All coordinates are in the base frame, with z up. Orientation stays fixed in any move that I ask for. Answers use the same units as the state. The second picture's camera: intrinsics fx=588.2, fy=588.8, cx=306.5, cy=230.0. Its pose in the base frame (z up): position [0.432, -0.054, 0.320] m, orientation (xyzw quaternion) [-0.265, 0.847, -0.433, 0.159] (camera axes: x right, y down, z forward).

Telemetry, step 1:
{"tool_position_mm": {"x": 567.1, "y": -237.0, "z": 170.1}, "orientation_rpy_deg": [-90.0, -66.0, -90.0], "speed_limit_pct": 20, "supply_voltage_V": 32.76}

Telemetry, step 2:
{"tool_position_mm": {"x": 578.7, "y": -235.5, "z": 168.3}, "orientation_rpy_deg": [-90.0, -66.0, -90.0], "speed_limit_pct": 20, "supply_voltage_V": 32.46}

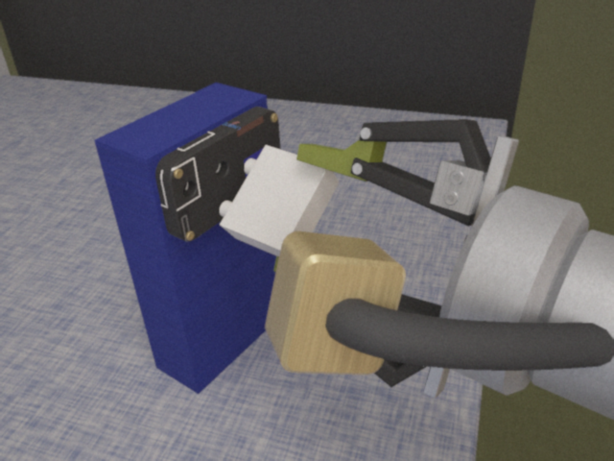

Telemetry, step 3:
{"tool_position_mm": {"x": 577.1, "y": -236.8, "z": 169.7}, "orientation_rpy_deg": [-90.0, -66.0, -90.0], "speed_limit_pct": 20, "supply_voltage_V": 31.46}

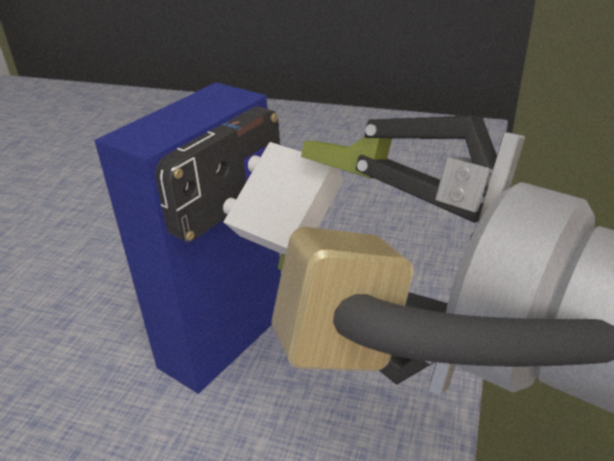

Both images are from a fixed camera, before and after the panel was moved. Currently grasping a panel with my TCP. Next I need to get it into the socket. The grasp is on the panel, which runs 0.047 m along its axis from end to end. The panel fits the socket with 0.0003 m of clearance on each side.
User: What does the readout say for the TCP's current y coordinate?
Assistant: -236.8 mm
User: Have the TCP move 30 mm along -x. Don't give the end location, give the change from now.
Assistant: {"x": -30.0, "y": 0.0, "z": 0.0}
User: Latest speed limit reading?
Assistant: 20%
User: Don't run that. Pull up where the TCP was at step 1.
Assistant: {"x": 567.1, "y": -237.0, "z": 170.1}
